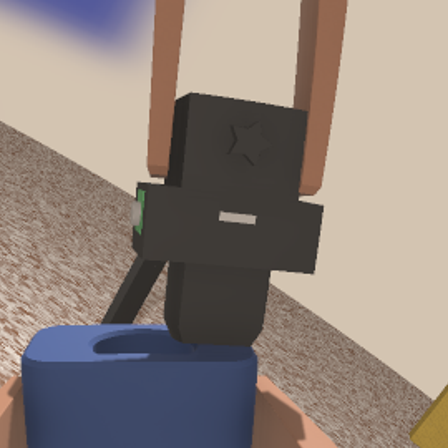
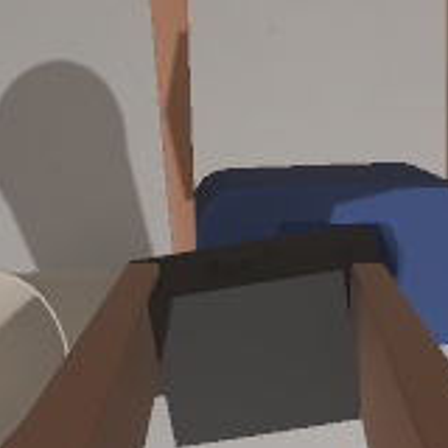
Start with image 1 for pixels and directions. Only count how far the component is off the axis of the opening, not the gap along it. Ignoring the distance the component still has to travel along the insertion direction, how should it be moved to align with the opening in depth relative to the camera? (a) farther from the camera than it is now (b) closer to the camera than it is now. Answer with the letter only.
b

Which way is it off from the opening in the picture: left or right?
Right

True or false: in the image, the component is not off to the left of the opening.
True

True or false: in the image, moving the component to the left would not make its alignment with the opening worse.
True

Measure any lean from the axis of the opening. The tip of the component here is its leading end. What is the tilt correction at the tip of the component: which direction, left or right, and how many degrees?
Right, 5°
